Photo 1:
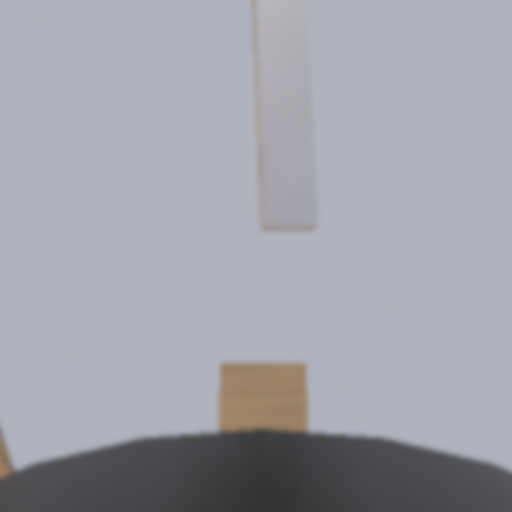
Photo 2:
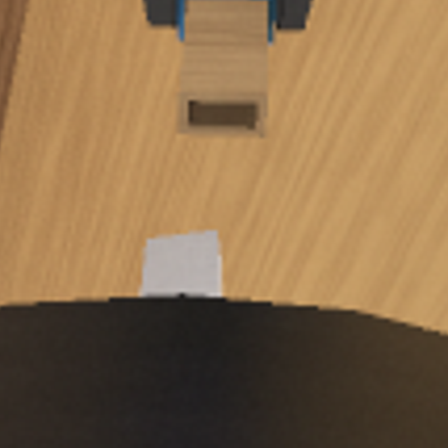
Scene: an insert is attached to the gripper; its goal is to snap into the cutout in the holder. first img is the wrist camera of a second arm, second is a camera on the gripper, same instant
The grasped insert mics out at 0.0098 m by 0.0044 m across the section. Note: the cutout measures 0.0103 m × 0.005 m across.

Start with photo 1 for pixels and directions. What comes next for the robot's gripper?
Tilt the insert's tail end 25 degrees to the far side, pivoting on its leading end. Turn it 9 degrees clockwise, as seen from its tail end. Move the insert 5 mm left. Then push it straight in.
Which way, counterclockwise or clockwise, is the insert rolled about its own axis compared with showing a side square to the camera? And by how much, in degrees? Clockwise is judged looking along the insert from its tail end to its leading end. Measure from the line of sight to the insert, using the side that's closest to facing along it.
11 degrees counterclockwise
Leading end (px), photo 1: [289, 228]
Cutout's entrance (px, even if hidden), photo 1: [263, 376]
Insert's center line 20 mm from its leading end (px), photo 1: [284, 123]
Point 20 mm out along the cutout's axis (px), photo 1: [263, 276]
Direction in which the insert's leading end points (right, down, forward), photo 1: [0.03, 0.98, -0.22]
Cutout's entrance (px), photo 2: [222, 115]
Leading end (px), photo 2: [183, 249]
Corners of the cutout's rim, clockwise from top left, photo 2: [189, 101], [257, 103], [256, 129], [189, 126]
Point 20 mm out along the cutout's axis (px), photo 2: [219, 201]
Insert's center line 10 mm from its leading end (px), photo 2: [183, 273]
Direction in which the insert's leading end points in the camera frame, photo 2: [0.00, -0.19, 0.98]
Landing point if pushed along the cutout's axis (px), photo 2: [192, 113]
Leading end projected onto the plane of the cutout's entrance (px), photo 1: [292, 376]
